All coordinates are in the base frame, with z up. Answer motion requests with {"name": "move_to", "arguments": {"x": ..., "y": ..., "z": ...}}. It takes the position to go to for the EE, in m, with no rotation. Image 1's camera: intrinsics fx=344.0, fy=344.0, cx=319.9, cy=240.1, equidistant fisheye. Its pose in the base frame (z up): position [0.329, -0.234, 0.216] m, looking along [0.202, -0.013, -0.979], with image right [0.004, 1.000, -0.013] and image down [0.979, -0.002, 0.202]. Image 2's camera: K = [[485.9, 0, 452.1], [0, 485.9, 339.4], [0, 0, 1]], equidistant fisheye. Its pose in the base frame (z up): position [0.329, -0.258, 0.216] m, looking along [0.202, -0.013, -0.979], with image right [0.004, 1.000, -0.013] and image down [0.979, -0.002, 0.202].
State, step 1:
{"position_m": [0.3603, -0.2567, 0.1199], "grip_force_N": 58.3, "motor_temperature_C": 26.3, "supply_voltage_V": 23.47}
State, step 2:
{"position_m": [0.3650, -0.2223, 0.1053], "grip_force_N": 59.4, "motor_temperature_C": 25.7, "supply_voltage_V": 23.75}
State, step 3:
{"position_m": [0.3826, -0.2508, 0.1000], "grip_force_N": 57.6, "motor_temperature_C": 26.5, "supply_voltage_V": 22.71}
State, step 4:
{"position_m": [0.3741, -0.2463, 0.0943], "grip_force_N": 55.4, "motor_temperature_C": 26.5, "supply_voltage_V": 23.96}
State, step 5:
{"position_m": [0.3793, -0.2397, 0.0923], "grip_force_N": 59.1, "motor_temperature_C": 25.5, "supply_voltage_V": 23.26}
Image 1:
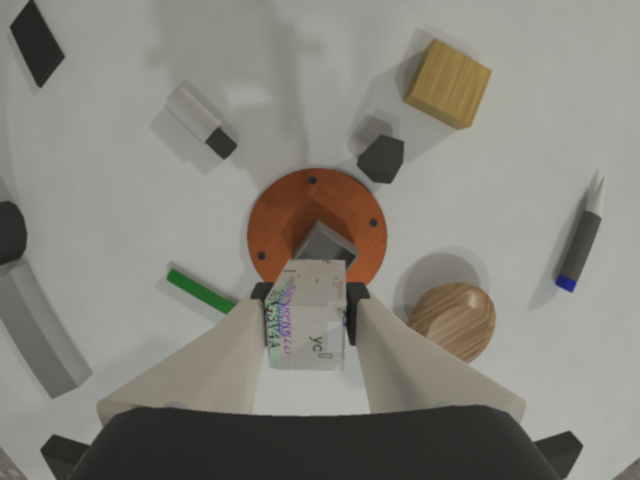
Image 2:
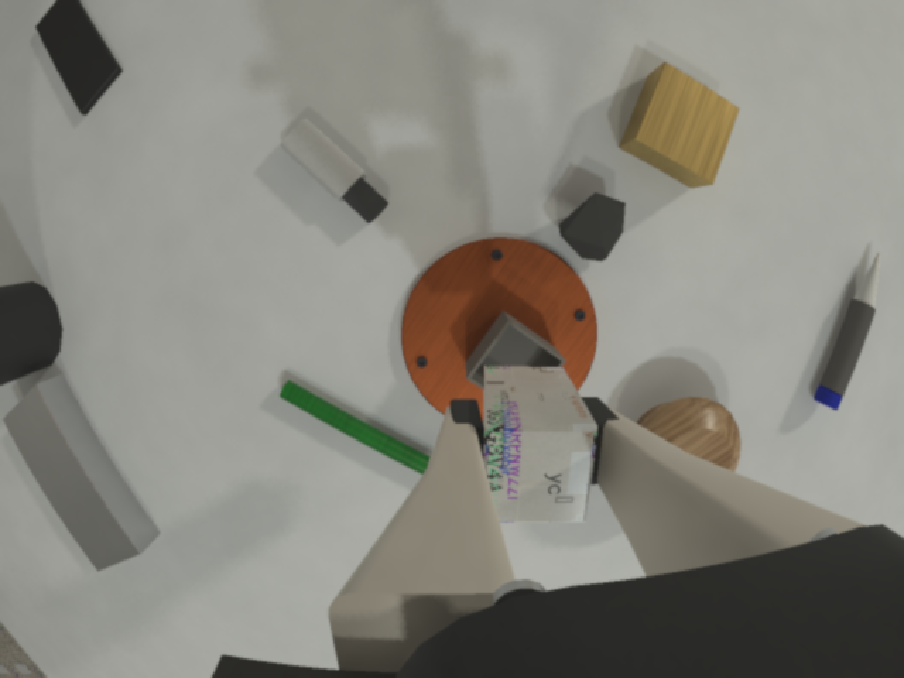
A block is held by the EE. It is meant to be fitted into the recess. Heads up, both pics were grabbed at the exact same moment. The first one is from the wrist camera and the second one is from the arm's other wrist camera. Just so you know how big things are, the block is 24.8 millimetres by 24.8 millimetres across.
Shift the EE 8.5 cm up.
{"name": "move_to", "arguments": {"x": 0.3793, "y": -0.2397, "z": 0.1773}}

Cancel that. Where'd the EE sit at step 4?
[0.3741, -0.2463, 0.0943]

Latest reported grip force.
59.1 N

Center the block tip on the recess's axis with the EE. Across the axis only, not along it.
{"name": "move_to", "arguments": {"x": 0.3789, "y": -0.2370, "z": 0.0923}}
